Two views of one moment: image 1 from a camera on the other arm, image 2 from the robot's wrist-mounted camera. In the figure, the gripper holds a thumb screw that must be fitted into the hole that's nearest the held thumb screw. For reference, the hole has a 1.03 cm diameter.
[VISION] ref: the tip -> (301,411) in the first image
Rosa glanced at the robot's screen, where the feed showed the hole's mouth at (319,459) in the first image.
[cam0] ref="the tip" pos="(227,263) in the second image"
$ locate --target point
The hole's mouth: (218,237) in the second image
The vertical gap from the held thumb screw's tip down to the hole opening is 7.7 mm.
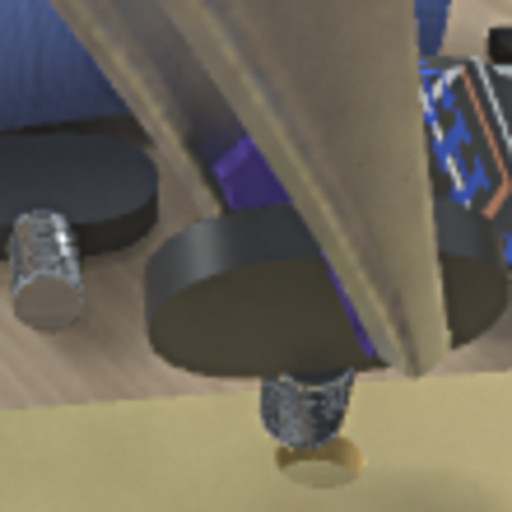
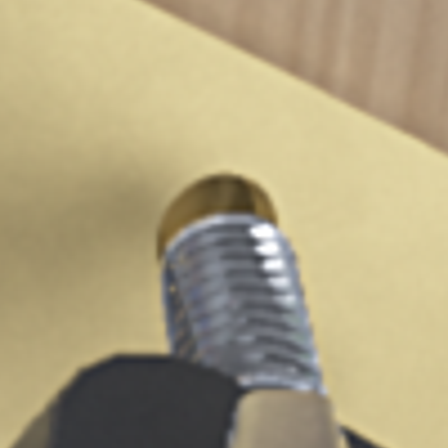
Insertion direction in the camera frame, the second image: [-0.45, -0.30, 0.84]
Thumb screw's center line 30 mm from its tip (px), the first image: (327,280)
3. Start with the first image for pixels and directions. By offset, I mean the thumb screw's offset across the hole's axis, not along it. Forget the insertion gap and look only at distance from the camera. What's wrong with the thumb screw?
Too close to the camera.
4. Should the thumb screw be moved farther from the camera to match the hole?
Yes
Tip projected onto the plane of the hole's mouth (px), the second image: (185,231)
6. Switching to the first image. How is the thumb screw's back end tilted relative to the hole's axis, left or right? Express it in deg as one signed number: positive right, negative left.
3
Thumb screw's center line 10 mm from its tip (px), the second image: (244,363)
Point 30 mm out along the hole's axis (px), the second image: (423,391)
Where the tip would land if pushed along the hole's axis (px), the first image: (296,464)
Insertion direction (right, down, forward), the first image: [-0.04, 0.74, 0.67]
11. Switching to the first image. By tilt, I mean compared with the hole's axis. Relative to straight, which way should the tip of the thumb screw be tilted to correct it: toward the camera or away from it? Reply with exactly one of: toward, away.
toward
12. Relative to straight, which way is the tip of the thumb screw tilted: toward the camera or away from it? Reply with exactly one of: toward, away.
away
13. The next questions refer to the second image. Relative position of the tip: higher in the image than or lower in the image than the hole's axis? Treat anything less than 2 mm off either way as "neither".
neither
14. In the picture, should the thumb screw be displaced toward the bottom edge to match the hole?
Yes
